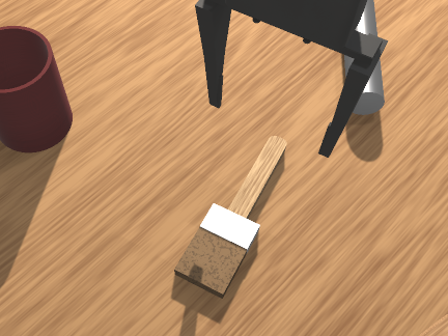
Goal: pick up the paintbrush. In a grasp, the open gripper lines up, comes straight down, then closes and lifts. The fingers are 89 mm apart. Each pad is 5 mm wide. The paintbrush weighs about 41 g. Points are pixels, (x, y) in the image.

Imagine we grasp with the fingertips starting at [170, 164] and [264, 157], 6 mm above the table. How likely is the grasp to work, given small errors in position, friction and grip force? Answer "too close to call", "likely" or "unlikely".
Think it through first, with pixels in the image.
Way in: a finger hits the paintbrush at [267, 155].
Answer: unlikely
